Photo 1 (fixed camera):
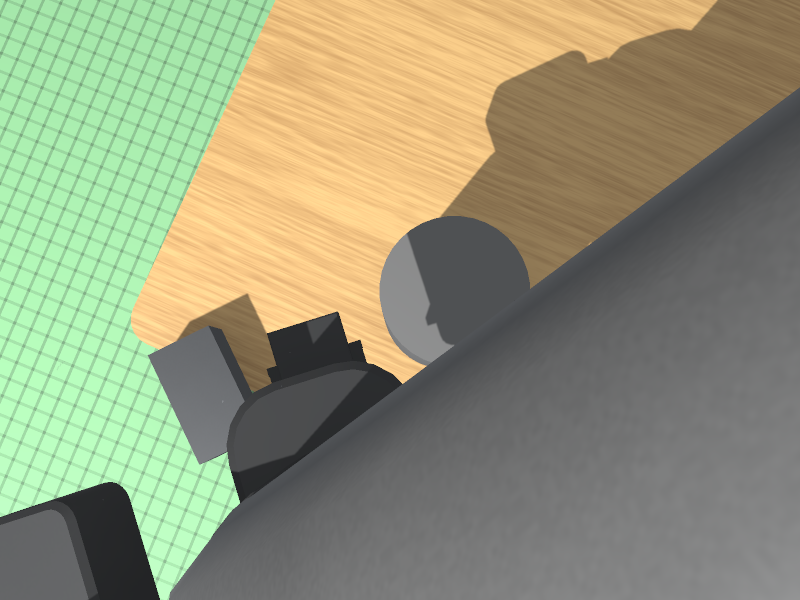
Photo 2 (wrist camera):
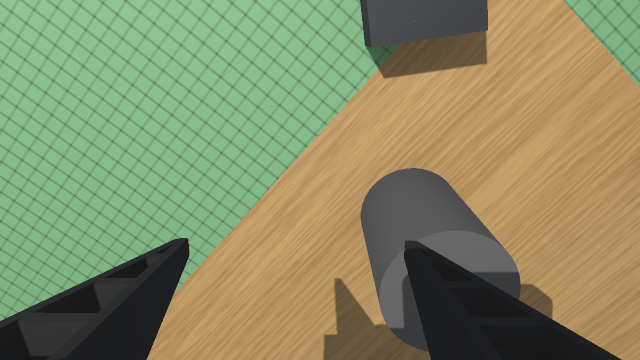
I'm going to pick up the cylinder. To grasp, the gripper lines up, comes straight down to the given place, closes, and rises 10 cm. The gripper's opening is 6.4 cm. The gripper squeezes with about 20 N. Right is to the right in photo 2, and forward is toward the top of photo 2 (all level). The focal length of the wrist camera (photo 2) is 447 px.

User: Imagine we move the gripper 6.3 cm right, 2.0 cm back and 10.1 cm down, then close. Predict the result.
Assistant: It slips out as the fingers close.

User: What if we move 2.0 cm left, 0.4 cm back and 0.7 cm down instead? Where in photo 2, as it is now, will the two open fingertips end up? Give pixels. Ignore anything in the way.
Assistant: (130, 247) and (334, 249)

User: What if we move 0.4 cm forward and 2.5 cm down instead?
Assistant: (207, 203) and (391, 205)
